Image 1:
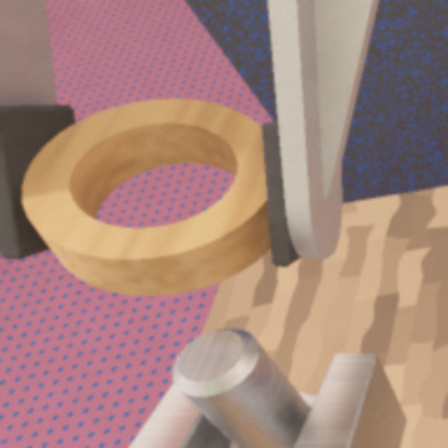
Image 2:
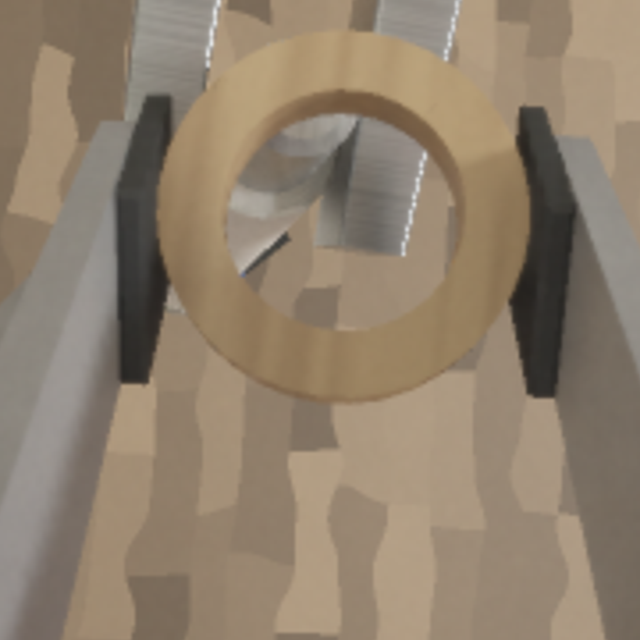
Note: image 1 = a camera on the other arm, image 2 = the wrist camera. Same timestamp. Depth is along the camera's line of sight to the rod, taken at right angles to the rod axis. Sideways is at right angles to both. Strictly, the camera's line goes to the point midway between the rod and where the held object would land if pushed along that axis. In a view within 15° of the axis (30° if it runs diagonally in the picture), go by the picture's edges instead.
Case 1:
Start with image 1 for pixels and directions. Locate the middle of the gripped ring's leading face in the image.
(176, 213)
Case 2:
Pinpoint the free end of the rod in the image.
(210, 355)
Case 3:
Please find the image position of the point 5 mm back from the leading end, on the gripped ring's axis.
(162, 185)
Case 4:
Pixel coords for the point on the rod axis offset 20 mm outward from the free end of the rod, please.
(121, 255)
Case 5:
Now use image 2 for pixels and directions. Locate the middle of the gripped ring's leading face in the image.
(341, 225)
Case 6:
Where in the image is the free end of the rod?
(302, 93)
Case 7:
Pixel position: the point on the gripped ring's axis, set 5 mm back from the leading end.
(343, 212)
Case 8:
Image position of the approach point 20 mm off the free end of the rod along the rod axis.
(346, 30)
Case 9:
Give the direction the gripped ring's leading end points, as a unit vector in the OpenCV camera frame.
[-0.02, 0.29, 0.96]
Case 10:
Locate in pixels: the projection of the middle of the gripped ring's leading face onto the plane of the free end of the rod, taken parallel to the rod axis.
(313, 248)
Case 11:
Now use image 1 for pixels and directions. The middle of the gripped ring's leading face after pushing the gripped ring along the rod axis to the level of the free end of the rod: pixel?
(225, 276)
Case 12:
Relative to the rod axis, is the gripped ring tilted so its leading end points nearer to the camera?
no
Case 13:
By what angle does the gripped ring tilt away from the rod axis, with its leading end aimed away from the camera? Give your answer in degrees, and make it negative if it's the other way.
7.7
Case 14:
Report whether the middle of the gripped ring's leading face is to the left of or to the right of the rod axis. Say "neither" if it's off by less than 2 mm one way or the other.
right
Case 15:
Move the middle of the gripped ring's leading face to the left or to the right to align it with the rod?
left
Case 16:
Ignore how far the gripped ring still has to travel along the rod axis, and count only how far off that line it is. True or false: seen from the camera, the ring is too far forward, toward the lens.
False
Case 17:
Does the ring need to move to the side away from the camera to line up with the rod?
No
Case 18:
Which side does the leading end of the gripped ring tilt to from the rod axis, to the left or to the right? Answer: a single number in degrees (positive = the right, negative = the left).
-6.7
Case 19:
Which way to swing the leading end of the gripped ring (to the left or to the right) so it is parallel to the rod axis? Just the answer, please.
right
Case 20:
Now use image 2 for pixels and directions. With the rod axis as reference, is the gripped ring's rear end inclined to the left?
yes
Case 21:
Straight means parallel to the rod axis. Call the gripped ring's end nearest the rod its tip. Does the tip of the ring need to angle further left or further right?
Further left
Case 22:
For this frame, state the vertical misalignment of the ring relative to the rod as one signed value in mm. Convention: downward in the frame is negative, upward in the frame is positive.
-13.9 mm
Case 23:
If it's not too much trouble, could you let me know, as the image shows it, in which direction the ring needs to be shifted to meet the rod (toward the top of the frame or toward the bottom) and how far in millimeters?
Toward the top of the frame, 13.9 mm
